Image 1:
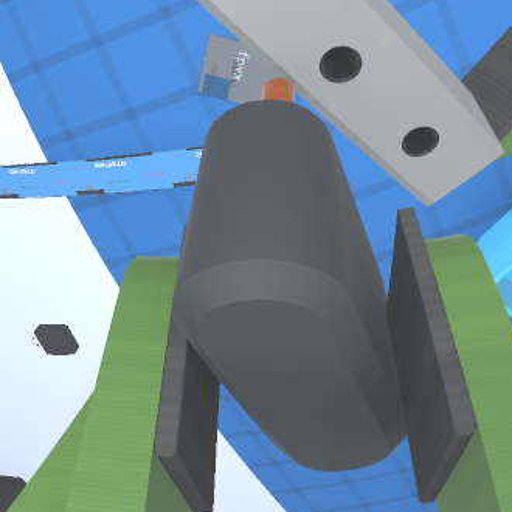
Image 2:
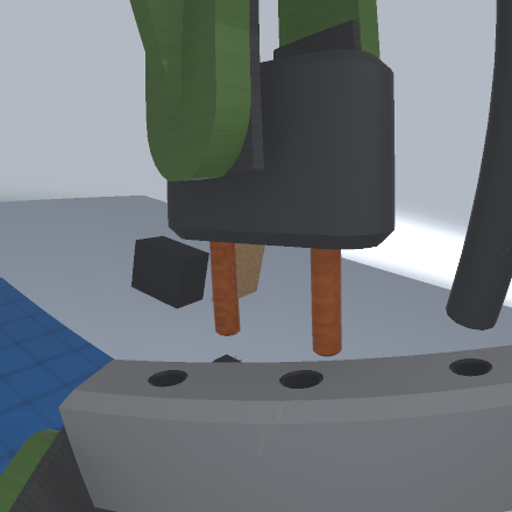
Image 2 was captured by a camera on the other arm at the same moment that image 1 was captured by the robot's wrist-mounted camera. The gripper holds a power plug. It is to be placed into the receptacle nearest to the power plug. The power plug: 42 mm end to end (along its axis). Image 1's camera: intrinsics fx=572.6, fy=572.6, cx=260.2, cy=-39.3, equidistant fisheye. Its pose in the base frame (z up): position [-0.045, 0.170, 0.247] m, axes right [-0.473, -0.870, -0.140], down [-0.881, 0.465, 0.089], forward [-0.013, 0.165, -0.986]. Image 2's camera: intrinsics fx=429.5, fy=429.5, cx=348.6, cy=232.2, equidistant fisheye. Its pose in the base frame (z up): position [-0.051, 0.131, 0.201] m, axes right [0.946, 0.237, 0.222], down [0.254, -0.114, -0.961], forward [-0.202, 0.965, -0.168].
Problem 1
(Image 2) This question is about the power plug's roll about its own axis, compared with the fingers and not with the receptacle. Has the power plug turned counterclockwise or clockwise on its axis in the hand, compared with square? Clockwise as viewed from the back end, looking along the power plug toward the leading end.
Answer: counterclockwise

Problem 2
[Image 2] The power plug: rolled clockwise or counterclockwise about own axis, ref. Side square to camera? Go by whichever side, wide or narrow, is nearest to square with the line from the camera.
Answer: clockwise

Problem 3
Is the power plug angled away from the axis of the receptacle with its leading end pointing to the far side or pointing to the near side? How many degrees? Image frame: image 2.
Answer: 1 deg to the far side

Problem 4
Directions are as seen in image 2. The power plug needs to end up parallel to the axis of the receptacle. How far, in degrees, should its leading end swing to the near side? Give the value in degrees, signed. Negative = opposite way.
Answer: 1

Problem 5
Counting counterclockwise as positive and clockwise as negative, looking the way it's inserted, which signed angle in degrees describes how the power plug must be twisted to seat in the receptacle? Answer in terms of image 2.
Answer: 24°

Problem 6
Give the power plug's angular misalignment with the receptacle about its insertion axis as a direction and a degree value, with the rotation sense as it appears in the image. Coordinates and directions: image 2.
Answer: clockwise 24 deg

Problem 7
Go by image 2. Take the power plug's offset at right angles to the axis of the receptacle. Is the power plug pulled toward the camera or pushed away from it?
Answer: pushed

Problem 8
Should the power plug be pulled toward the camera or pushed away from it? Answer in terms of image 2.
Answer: pulled

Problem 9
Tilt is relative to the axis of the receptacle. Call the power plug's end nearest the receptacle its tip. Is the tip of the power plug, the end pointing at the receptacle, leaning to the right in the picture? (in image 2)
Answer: No

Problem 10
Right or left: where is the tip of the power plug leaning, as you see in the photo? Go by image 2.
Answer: left
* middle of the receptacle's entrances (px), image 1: (383, 105)
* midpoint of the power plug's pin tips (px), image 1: (299, 143)
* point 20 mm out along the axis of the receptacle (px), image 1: (414, 202)
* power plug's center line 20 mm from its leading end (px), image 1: (303, 241)
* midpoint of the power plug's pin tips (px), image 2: (274, 342)
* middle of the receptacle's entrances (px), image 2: (231, 379)
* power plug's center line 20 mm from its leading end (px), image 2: (269, 216)
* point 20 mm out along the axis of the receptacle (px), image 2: (213, 231)
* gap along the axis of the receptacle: 0.7 mm
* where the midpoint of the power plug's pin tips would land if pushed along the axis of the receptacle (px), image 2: (274, 346)
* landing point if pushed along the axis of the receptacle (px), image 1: (299, 140)

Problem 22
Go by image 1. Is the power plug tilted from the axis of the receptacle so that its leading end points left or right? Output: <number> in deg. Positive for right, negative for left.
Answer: 1
